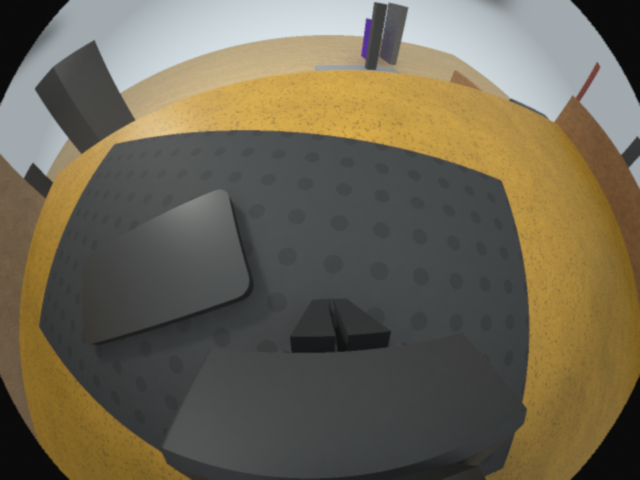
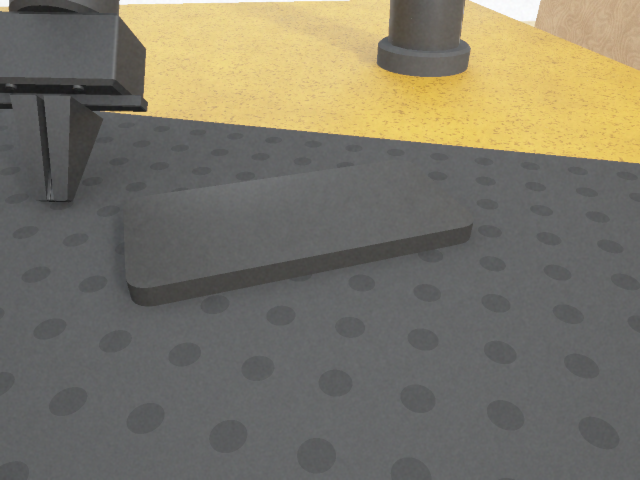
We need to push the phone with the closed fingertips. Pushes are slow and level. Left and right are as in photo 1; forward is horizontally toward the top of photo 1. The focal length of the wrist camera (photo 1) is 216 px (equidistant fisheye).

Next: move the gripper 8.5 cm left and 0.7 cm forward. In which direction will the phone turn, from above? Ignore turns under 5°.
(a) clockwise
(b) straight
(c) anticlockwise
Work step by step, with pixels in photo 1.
The push goes from (329, 302) to (188, 282).
In photo 1, it goes mostly left.
The center of mass is at (141, 275).
The push's line passes through the center of mass.
Pushing left, through the center of mass, slides it with almost no turn.
Answer: b

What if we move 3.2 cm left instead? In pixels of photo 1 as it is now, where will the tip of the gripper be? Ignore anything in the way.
(268, 301)

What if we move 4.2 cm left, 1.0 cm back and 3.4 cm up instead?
(226, 313)
